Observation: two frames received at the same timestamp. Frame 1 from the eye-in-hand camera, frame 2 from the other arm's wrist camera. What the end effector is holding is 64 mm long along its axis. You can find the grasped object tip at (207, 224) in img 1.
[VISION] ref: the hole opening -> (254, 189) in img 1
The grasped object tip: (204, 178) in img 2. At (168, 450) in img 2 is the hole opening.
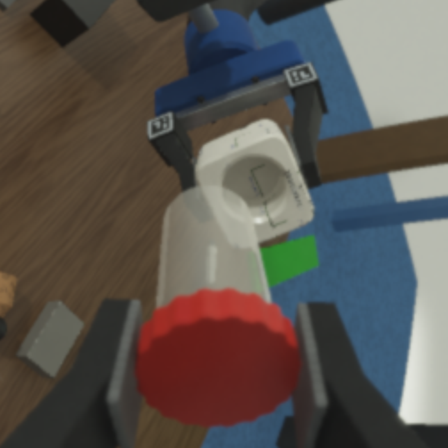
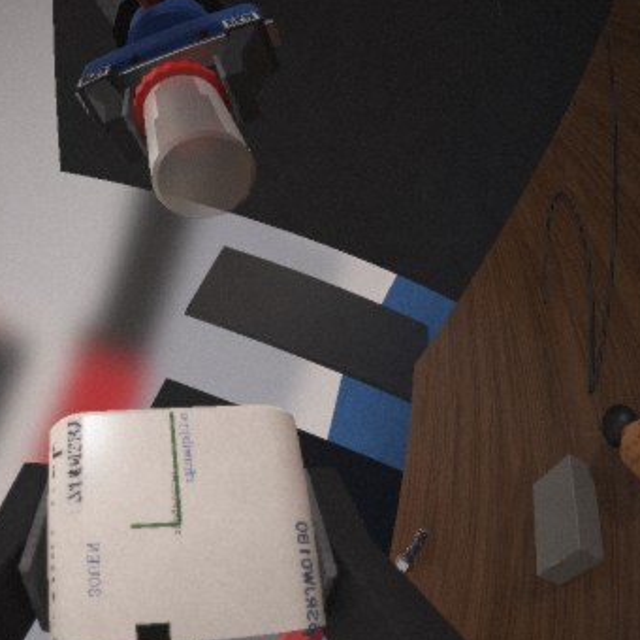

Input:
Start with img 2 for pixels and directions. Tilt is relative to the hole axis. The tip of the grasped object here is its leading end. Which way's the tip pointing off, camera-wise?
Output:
Toward the camera.
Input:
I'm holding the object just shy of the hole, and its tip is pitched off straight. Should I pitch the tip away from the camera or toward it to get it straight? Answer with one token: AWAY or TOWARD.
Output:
AWAY
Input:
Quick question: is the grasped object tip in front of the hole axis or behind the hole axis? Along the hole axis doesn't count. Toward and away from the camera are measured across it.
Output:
In front
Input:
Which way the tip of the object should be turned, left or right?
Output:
It should be turned to the left.
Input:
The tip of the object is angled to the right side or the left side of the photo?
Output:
It is angled to the right side.
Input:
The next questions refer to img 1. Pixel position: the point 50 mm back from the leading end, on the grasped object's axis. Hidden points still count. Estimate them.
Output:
(215, 333)
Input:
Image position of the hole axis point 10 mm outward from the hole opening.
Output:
(256, 196)
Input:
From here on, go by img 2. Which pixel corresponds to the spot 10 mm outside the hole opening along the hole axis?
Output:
(165, 409)
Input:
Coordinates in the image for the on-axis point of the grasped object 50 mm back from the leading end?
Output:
(184, 115)
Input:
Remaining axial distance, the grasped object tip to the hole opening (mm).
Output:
69.0 mm
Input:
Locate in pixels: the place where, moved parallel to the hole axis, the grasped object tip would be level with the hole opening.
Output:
(245, 409)
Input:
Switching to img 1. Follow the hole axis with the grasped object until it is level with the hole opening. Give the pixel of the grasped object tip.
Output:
(212, 166)
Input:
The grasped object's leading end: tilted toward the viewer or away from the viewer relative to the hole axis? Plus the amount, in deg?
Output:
Toward, 7 deg
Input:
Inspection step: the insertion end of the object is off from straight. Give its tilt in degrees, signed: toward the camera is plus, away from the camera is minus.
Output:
7°
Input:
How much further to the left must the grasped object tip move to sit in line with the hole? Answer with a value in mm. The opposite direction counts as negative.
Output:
-18.7
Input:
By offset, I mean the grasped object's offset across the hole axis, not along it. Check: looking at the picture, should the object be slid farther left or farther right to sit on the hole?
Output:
Farther right
